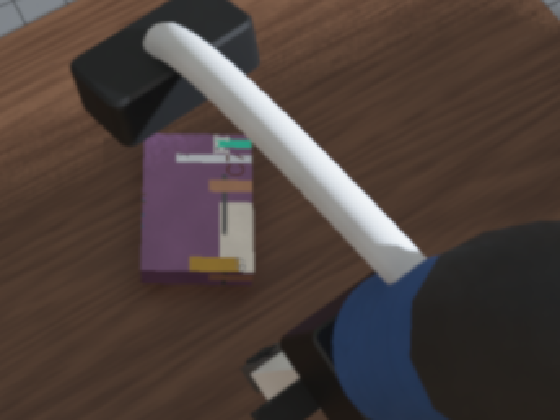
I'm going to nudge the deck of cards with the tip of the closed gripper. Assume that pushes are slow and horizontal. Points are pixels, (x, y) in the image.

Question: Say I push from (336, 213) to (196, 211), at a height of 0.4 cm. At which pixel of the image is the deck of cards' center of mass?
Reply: (197, 208)

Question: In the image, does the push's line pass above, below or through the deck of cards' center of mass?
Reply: Through it

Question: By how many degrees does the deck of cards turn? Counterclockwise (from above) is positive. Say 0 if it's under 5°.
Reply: 0
